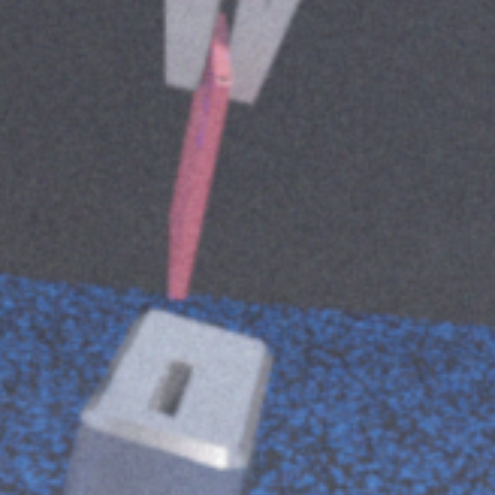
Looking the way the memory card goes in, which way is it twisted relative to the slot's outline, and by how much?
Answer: Counterclockwise, 11°
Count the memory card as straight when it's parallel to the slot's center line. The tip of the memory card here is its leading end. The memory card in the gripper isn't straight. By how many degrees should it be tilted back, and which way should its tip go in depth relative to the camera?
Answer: 14°, tip toward the camera
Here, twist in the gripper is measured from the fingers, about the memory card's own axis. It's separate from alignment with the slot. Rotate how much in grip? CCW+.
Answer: -10°
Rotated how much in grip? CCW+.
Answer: +10°
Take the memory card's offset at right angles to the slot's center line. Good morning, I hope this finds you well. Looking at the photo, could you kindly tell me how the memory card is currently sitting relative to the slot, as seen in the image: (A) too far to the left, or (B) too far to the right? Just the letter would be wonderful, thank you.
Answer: A
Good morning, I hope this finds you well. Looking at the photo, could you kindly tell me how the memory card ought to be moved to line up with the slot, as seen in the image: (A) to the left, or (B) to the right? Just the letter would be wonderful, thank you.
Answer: B
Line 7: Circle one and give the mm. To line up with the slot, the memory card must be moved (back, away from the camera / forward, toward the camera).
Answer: Back, away from the camera, 10.8 mm
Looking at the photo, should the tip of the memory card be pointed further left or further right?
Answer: It should be pointed further left.
